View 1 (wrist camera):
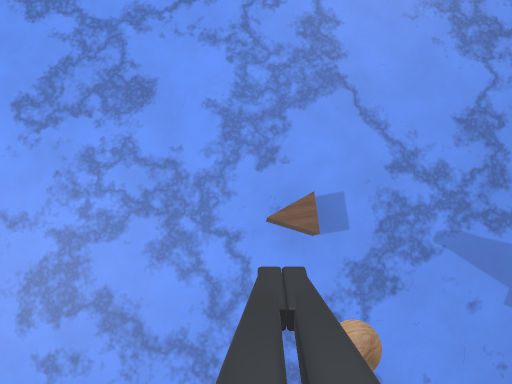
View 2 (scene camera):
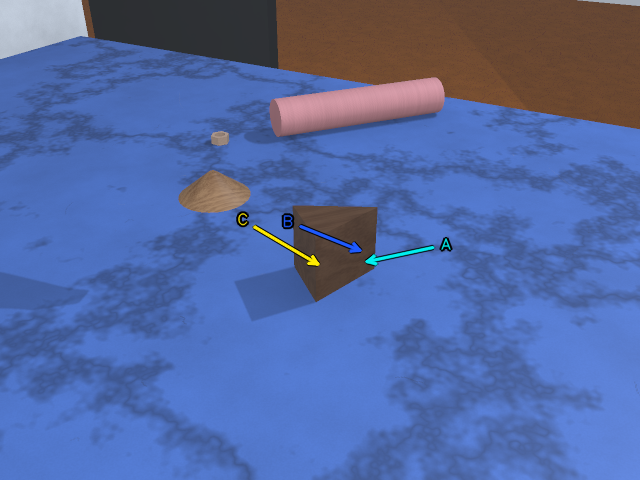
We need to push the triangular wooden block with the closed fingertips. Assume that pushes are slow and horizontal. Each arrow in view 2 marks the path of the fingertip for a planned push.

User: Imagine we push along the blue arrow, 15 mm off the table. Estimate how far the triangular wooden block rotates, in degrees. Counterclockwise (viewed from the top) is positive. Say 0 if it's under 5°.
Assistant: -21
